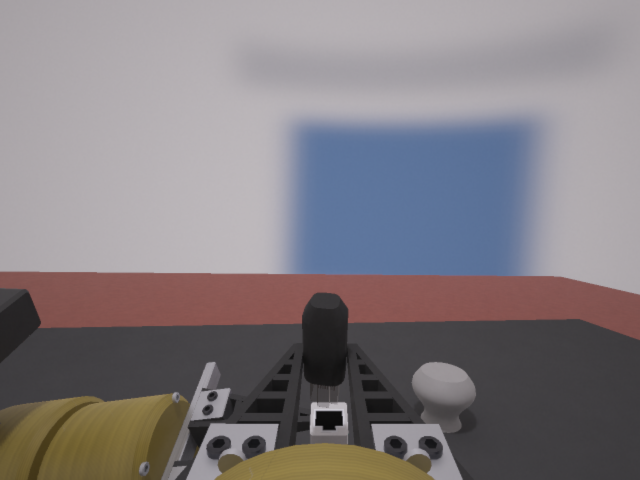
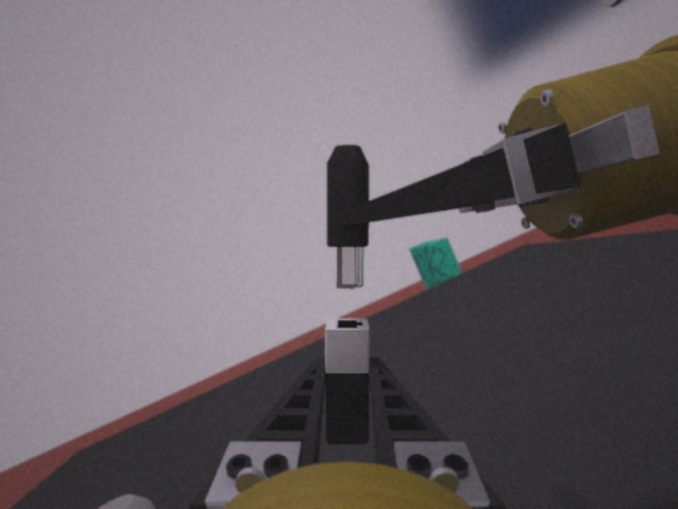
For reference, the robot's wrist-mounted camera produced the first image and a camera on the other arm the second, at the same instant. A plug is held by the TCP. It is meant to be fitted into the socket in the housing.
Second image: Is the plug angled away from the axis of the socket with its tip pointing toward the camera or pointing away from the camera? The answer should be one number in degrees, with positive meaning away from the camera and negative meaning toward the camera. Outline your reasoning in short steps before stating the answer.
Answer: If it were straight, the plug would be seen about 82° from end-on
It's seen about 81° from end-on
Its rear end leans 82 - 81 = 1° toward the camera, so its tip points away from the camera
So: 1

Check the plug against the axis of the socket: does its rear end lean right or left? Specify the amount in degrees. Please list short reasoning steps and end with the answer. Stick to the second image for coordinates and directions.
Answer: Tip at [348, 286]
50 mm back along its center line: [348, 151]
If it were straight, that would be at [348, 151]
The difference has a component of 0.5 px right
At about 2.71 px/mm, that's 0.5 / 2.71 = 0.2 mm
Its rear end leans asin(0.2 / 50) = 0° that way
So: 0°

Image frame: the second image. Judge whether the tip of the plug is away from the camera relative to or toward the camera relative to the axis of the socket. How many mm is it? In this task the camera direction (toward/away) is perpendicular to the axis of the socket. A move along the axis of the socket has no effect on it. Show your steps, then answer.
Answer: The second image: tip at [348, 286], socket at [347, 323]
The first image: tip at [325, 396], socket at [329, 418]
Let g be the gap along the axis, d the offset away from the second image's camera, and s the offset to the right in the second image
s ≈ 0.3 mm
In the second image it looks 13.8 mm out along the axis: 0.97 g + 0.24 d = 13.8
In the first image it looks -1.8 mm across the axis (right is positive): 1.0 d + 0.02 s = -1.8
Solving: g = 14.7 mm, d = -1.8 mm
So: toward, 1.8 mm

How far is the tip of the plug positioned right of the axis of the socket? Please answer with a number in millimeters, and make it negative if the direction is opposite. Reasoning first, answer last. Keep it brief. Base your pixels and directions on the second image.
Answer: Tip at [348, 286], socket at [347, 323]
Gap along the axis ≈ 14.7 mm
Pushed straight in, it lands at [348, 325]
Its miss has a component of 0.8 px right
Scale that way ≈ 2.63 px/mm
Offset = 0.8 / 2.63 = 0.3 mm
So: 0.3

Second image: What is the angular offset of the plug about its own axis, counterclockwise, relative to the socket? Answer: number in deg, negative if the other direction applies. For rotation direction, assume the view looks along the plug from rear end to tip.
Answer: -9
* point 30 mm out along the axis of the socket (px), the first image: [329, 370]
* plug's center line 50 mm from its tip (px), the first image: [325, 303]
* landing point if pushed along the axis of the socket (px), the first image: [324, 418]
